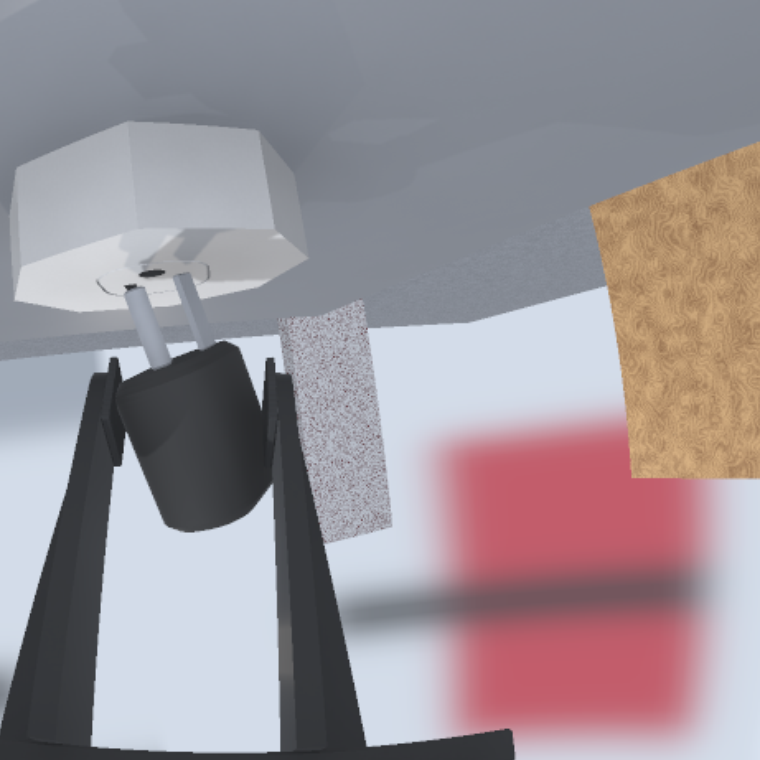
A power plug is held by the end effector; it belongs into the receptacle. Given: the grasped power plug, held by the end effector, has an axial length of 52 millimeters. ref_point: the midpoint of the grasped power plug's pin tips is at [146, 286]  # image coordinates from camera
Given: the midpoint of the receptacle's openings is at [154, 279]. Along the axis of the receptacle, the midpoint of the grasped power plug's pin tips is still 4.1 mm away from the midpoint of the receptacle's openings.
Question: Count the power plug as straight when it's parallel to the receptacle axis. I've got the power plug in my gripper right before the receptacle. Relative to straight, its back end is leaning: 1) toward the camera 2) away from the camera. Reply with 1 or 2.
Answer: 2
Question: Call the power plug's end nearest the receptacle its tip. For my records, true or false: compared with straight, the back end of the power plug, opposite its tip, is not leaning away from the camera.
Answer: False
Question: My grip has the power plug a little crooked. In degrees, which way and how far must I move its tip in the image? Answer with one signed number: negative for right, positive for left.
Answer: -14°
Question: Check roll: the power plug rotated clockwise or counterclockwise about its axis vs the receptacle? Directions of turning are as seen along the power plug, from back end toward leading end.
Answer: counterclockwise
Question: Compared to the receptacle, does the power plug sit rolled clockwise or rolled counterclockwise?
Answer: counterclockwise
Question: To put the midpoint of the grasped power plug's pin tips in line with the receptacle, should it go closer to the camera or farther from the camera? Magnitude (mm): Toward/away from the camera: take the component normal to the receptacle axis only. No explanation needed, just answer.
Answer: 11 mm farther
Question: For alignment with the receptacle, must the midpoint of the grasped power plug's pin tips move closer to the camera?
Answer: no
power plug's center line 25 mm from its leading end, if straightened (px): [160, 398]
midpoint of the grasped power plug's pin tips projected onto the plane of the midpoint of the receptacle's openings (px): [144, 268]
